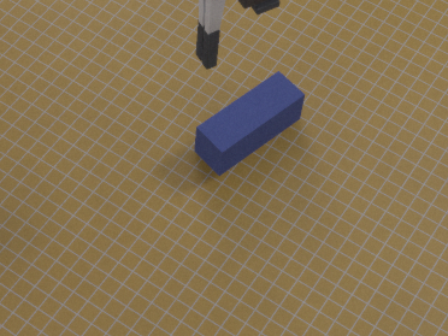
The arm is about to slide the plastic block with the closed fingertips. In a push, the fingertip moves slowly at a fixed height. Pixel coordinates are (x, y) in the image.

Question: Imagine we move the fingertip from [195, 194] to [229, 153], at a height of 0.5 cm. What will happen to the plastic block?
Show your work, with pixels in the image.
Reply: In the image, it goes mostly up.
The center of mass is at [249, 122]. Projected to the push's height, it's at [248, 131].
The push's line passes through the center of mass.
Pushing up, through the center of mass, slides it with almost no turn.
Answer: It slides along with almost no turn.
